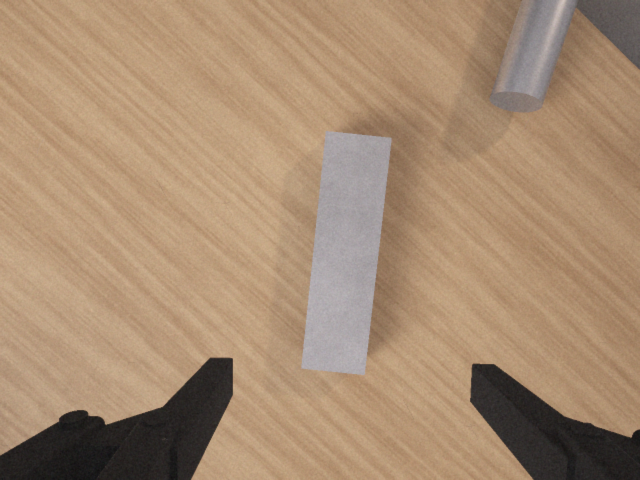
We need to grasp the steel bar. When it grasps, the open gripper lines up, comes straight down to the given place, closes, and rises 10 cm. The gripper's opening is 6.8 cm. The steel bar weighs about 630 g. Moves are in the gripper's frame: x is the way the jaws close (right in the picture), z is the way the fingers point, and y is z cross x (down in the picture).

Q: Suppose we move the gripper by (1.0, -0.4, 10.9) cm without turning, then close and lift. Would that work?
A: Yes

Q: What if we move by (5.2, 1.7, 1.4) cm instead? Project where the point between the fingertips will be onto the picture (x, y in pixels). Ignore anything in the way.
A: (507, 418)

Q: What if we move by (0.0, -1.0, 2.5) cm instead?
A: (346, 320)

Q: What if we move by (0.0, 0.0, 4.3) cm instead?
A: (343, 333)

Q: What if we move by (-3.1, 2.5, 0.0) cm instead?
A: (243, 460)

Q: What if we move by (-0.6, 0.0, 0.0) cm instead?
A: (331, 379)

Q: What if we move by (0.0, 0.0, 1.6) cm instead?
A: (347, 359)

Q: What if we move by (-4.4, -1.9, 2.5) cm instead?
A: (220, 292)
